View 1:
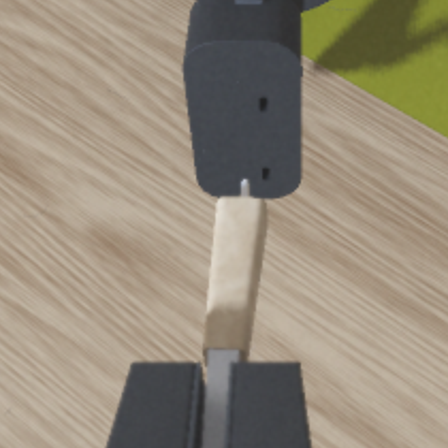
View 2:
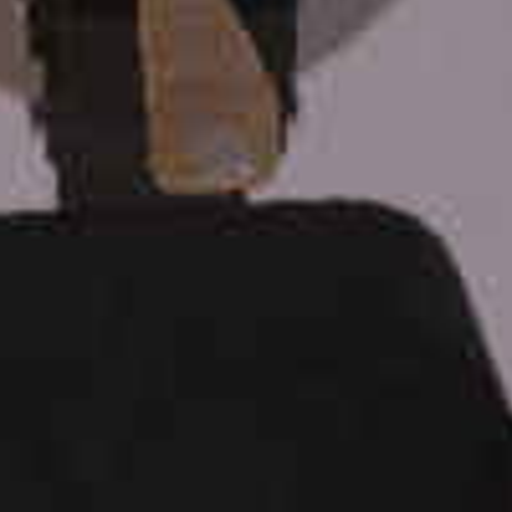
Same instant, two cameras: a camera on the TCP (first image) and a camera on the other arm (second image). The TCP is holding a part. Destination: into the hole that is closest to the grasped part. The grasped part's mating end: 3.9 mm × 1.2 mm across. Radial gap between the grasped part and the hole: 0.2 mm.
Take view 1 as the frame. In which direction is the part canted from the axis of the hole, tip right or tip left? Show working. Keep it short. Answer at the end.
Tip at (246, 184)
30 mm back along its center line: (227, 340)
If it were straight, that would be at (238, 338)
The difference has a component of 11.3 px left
At about 6.67 px/mm, that's 11.3 / 6.67 = 1.7 mm
Its back end leans asin(1.7 / 30) = 3° that way, so its tip points right
=> right
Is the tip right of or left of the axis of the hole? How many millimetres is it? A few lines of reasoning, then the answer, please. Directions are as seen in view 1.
Tip at (246, 184), hole at (263, 104)
Gap along the axis ≈ 24.8 mm
Pushed straight in, it lands at (251, 87)
Its miss has a component of 13.0 px left
Scale that way ≈ 5.0 px/mm
Offset = 13.0 / 5.0 = 2.6 mm
=> left, 2.6 mm
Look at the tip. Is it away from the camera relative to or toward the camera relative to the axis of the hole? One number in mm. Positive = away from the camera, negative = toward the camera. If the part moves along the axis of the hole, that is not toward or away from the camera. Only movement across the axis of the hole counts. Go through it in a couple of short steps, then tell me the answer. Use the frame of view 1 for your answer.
View 1: tip at (246, 184), hole at (263, 104)
View 2: tip at (224, 171), hole at (178, 322)
Let g be the gap along the axis, d the offset away from view 1's camera, and s the offset to the right in view 1
s ≈ -2.6 mm
In view 1 it looks 14.1 mm out along the axis: 0.7 g + 0.71 d + 0.01 s = 14.1
In view 2 it looks 4.6 mm across the axis (right is positive): -1.0 d + 0.05 s = 4.6
Solving: g = 25.0 mm, d = -4.7 mm
=> -4.7
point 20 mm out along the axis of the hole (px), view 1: (261, 180)
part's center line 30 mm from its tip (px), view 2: (186, 30)
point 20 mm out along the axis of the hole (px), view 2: (158, 174)
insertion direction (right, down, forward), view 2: [0.02, 0.47, -0.88]
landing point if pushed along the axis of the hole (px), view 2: (260, 353)
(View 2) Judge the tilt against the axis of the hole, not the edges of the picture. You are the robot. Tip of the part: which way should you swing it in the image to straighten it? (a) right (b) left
b
